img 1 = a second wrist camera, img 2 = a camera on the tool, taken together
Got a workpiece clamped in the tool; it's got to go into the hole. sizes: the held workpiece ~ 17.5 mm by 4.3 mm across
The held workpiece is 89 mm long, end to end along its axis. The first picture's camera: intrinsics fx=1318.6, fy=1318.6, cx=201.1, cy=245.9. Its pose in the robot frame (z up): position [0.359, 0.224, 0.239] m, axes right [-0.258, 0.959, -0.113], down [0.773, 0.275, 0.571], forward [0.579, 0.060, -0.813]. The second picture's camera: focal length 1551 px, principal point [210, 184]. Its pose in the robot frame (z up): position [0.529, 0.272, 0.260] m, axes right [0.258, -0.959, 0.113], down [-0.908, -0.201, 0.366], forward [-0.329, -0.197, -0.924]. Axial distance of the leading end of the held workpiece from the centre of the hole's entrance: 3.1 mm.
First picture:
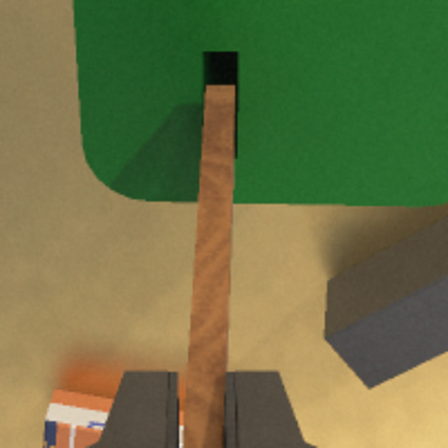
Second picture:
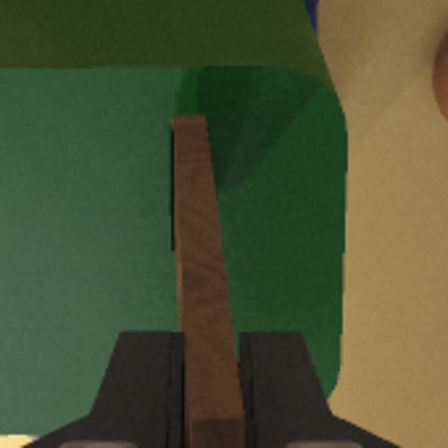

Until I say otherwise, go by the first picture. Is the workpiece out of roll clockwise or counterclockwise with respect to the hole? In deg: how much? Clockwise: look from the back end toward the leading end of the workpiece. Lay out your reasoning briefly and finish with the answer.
Across its leading end, its midline runs from [206, 133] to [234, 134]
Matched to the hole, that would run from [206, 133] to [234, 134]
So it's rolled about 0°
So: 0°
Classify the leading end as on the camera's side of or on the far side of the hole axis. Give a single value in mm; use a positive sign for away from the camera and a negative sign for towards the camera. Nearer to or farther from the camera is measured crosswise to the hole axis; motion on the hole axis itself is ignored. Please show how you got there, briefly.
The first picture: leading end at [220, 133], hole at [220, 106]
The second picture: leading end at [189, 176], hole at [189, 189]
Let g be the gap along the axis, d the offset away from the first picture's camera, and s the offset to the right in the first picture
s ≈ 0.2 mm
In the first picture it looks 4.1 mm out along the axis: 0.49 g + 0.87 d = 4.1
In the second picture it looks -1.7 mm out along the axis: 0.37 g - 0.92 d - 0.09 s = -1.7
Solving: g = 3.0 mm, d = 3.0 mm
So: 3.0
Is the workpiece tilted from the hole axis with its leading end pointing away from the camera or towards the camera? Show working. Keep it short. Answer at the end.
If it were straight, the workpiece would be seen about 30° from end-on
It's seen about 34° from end-on
Its back end leans 34 - 30 = 4° away from the camera, so its leading end points towards the camera
So: towards
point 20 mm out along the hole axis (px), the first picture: [216, 176]
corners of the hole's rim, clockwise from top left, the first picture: [203, 51], [238, 51], [237, 158], [203, 158]
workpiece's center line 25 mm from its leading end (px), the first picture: [215, 235]
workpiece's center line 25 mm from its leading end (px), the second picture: [194, 241]
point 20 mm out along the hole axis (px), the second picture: [193, 248]
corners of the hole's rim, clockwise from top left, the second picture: [169, 125], [208, 125], [209, 250], [171, 251]
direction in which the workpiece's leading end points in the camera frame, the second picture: [-0.04, -0.31, 0.95]
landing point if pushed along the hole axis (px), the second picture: [189, 168]
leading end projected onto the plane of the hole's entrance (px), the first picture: [220, 123]
